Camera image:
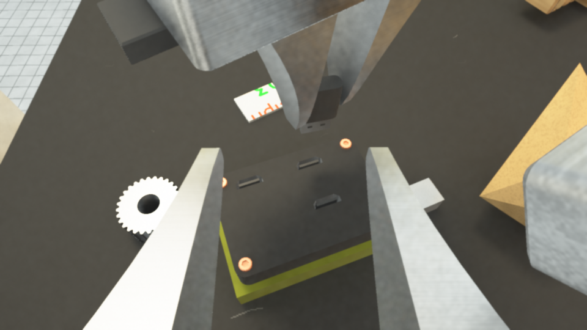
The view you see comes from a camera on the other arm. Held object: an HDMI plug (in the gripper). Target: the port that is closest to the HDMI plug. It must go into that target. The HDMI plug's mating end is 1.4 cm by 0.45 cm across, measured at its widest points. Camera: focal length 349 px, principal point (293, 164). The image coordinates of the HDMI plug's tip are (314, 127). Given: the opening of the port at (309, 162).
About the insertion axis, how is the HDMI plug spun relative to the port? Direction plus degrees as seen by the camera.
CW 6°

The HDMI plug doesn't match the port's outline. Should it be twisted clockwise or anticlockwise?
anticlockwise

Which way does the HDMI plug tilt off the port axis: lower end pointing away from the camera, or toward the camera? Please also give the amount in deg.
toward, 1°

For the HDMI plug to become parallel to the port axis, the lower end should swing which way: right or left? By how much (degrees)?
right, 2°

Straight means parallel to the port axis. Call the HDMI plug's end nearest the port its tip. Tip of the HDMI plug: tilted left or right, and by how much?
Left by 2°

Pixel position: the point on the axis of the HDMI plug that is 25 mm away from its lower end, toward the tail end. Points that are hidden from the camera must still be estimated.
(319, 90)

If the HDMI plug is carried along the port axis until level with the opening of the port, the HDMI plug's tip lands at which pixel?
(311, 160)
